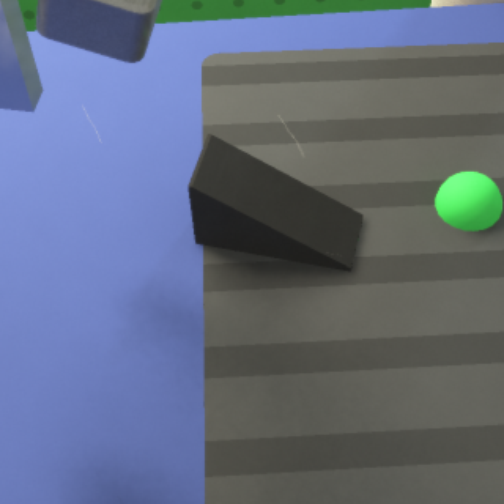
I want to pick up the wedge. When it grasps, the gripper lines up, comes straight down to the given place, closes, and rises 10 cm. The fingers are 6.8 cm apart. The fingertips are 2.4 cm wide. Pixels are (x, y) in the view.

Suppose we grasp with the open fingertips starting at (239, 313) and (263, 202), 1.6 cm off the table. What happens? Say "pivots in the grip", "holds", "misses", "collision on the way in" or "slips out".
collision on the way in
